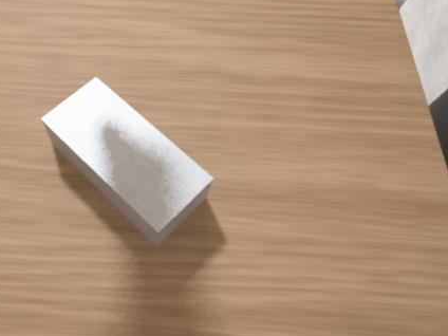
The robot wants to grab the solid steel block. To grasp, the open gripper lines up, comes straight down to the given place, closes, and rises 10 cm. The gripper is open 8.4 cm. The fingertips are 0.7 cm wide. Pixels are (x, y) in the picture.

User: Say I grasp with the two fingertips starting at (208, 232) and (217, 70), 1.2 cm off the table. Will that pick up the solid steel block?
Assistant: No.
